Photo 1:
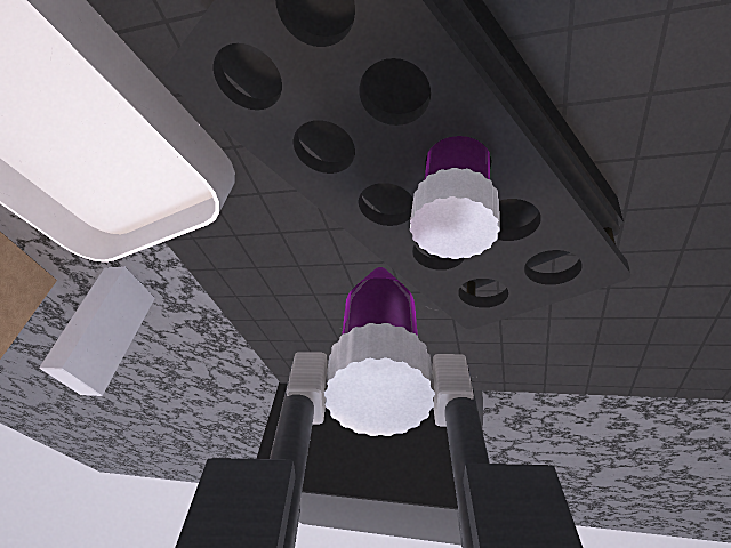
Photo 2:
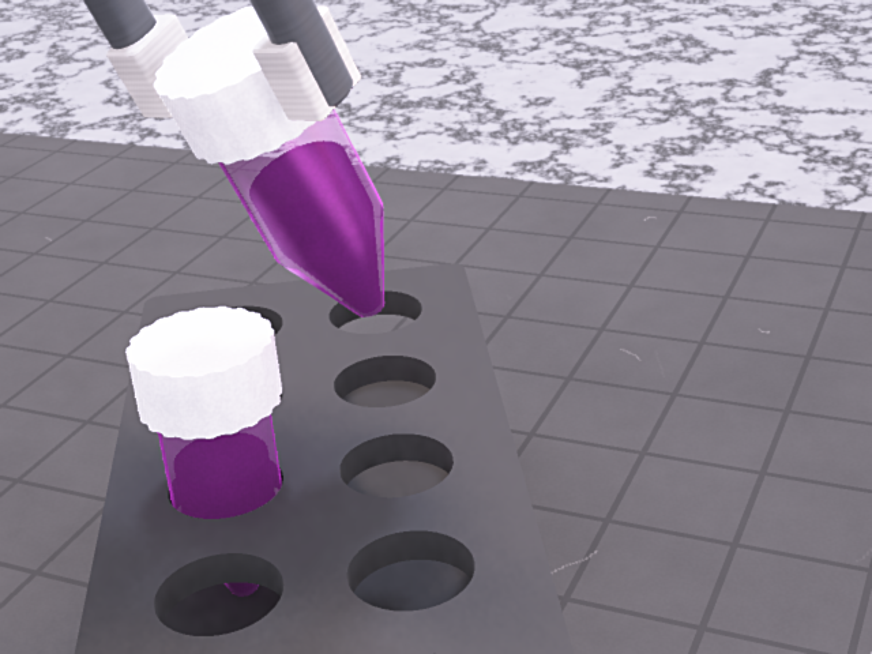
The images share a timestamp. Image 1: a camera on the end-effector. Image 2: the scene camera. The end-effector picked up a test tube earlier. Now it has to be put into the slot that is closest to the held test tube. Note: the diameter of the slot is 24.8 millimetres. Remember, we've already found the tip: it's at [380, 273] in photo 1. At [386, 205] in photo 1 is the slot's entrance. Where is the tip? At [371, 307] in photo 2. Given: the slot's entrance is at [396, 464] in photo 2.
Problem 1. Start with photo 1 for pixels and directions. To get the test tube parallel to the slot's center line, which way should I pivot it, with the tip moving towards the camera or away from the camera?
Towards
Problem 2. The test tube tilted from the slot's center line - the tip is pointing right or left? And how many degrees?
Left, 5°
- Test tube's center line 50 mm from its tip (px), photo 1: [379, 364]
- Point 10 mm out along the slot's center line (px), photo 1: [383, 221]
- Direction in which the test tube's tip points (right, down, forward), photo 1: [0.03, -0.53, 0.85]
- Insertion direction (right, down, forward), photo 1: [0.16, -0.77, 0.61]
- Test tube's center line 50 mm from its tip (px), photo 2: [262, 110]
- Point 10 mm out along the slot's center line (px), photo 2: [392, 425]
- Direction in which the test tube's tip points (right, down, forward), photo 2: [0.37, 0.71, 0.59]
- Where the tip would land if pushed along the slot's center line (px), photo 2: [387, 460]
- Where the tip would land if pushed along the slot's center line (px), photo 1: [392, 206]
